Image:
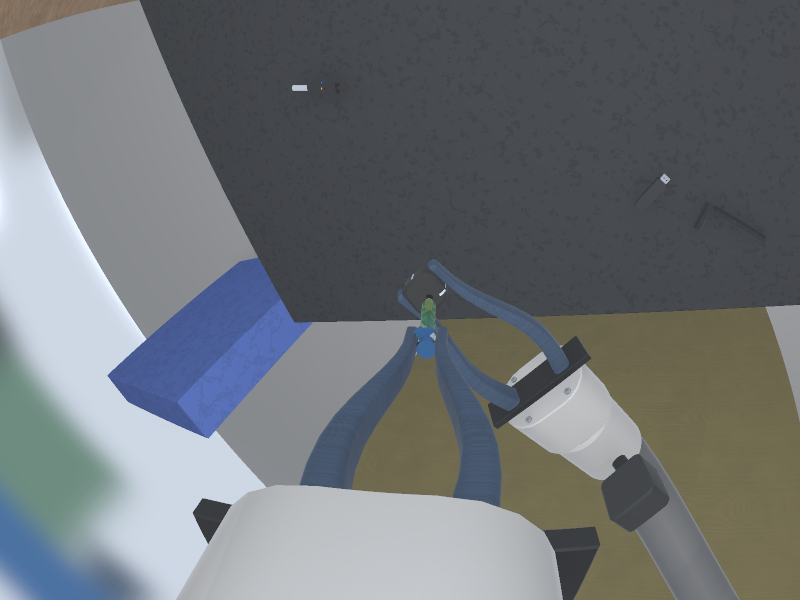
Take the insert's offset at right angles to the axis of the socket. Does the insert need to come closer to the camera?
Yes.
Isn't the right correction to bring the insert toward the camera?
Yes
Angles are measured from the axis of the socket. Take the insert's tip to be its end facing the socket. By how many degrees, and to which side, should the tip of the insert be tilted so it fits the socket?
2° to the right
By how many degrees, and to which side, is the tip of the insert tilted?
2° to the left
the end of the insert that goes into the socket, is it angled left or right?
left
